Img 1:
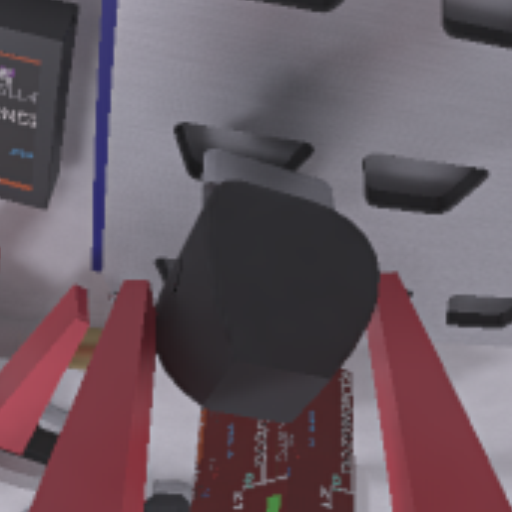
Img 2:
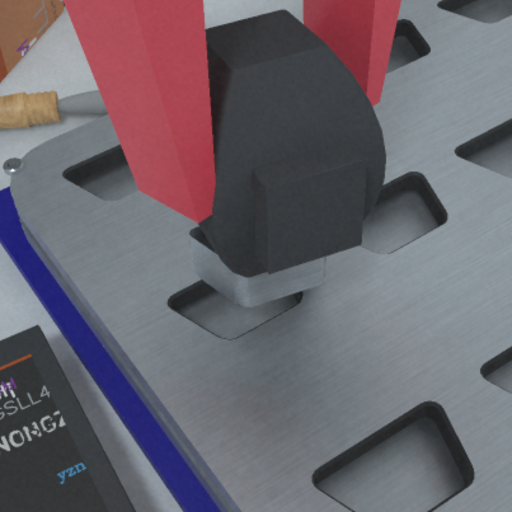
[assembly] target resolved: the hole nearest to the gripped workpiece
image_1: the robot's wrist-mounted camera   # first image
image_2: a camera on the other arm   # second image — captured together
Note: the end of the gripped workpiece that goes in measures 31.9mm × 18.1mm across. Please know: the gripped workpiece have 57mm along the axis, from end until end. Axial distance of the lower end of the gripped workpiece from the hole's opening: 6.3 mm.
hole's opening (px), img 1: (239, 160)
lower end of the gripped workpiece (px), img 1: (257, 190)
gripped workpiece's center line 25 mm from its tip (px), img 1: (260, 267)
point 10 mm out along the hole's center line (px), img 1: (236, 191)
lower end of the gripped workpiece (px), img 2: (268, 274)
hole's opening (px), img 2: (243, 294)
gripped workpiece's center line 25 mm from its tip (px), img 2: (265, 184)
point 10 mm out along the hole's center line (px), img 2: (243, 266)
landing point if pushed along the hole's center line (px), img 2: (268, 291)
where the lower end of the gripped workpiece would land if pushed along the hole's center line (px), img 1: (258, 170)
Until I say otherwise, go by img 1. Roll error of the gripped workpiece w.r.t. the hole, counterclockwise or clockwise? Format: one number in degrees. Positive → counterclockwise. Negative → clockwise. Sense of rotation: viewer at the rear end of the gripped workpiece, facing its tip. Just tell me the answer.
-12
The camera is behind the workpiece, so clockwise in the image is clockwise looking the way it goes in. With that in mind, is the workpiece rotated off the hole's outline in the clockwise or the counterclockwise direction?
It's rotated off in the clockwise direction.
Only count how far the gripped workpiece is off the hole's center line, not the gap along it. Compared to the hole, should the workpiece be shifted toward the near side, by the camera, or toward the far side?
Toward the near side, 3.3 mm.
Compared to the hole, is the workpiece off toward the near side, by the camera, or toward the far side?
Toward the far side, 3.3 mm.
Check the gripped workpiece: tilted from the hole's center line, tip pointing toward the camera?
no
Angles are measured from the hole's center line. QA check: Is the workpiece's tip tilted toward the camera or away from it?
The tip is tilted 7° away from the camera.
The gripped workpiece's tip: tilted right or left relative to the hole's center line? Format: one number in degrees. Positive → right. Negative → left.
-3
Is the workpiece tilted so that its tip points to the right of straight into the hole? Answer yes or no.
no
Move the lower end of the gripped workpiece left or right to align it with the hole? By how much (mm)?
5.0 mm left
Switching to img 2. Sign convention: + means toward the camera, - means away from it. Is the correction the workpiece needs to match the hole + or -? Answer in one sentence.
The correction is +.
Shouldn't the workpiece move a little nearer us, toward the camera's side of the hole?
Yes
